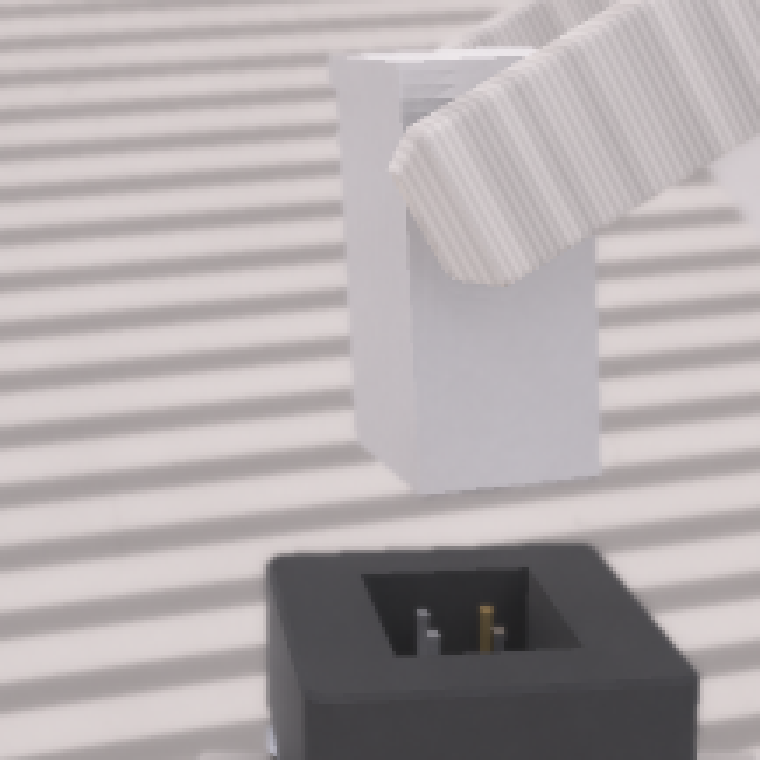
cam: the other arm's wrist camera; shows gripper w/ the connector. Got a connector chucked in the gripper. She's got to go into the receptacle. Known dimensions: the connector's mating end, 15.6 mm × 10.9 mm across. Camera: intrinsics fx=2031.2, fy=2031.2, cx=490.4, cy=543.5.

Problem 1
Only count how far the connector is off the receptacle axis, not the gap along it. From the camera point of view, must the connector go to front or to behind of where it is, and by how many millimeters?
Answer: To behind, 1.6 mm
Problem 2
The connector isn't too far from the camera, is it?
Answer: No, it isn't.
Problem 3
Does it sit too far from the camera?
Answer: No.
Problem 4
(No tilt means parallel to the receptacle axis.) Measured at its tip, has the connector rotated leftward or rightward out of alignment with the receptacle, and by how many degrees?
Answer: Rightward, 3°
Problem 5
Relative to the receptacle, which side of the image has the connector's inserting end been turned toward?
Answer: Right
